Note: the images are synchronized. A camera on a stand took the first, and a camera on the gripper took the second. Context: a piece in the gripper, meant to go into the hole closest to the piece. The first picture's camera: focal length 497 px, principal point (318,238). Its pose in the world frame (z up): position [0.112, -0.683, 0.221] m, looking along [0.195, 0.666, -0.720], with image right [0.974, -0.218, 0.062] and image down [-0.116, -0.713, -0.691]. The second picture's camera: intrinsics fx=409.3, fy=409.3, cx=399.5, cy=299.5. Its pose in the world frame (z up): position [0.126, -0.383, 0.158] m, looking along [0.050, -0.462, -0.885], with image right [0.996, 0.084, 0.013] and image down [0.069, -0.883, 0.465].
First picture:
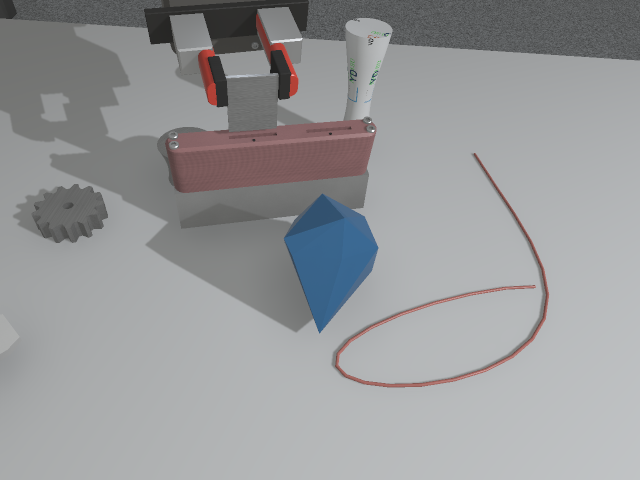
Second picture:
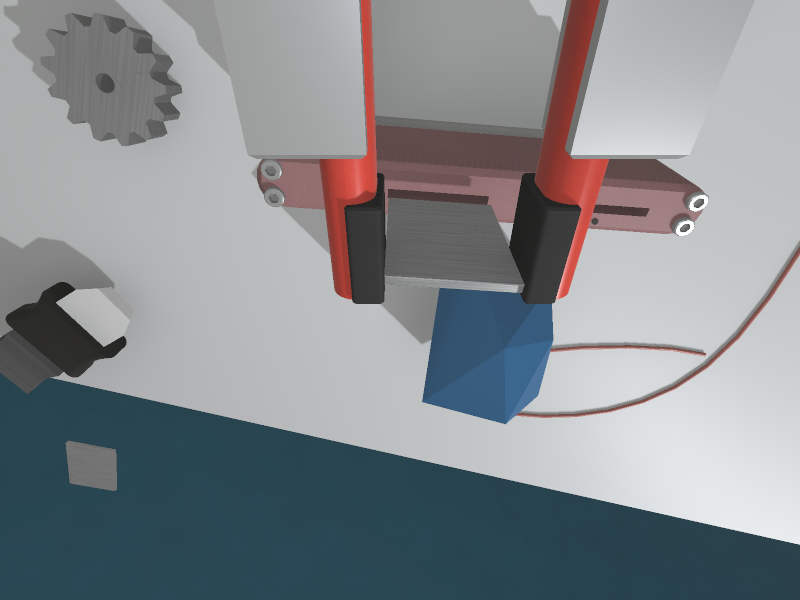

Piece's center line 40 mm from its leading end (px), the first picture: (252,77)
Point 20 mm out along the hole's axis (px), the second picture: (443,227)
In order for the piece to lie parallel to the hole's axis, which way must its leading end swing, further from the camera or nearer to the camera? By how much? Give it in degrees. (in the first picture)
0°
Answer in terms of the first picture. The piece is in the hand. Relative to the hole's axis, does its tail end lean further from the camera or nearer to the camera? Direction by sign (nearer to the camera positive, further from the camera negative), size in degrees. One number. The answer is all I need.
0
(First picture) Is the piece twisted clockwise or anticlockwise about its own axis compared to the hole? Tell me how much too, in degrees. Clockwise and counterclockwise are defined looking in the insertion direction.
0°
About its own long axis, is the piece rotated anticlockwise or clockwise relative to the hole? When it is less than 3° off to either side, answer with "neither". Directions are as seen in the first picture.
neither
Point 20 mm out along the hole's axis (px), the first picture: (252,111)
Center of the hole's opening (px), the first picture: (253,135)
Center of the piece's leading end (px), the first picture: (252,129)
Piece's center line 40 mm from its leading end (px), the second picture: (453,281)
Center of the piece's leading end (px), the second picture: (439,204)
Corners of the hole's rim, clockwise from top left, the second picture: (388,188), (489,196), (487,205), (387,197)
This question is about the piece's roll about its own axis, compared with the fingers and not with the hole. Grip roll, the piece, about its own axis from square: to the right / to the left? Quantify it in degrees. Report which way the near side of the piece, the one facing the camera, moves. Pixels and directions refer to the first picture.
Left, 4°
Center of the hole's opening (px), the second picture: (438,197)
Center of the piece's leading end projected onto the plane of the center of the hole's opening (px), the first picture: (252,135)
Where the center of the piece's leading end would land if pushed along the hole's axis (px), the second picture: (438,197)
